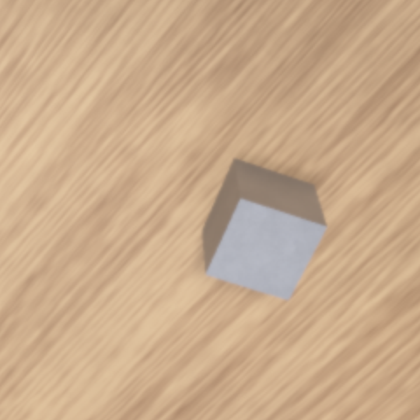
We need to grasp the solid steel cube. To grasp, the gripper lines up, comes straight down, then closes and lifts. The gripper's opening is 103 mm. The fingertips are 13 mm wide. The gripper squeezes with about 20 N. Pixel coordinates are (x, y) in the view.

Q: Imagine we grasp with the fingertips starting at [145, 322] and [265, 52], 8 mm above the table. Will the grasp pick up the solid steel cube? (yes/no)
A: no
